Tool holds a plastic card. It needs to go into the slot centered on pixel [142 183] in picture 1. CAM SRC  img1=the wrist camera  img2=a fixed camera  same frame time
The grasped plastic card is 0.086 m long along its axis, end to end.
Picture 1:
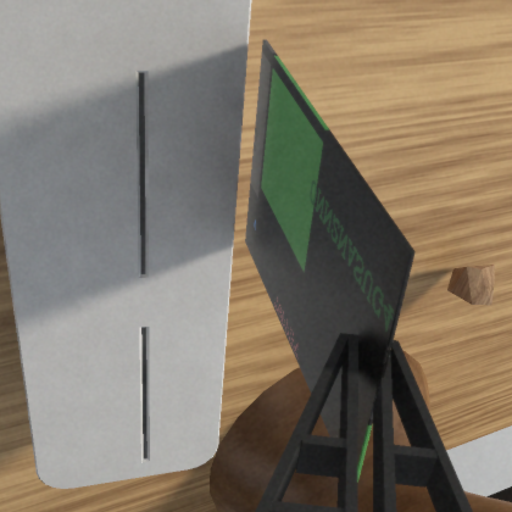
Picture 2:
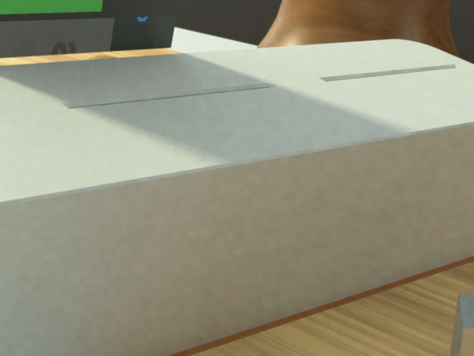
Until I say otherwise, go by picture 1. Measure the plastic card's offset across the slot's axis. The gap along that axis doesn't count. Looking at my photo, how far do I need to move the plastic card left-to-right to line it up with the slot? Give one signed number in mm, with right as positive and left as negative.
-28.2 mm
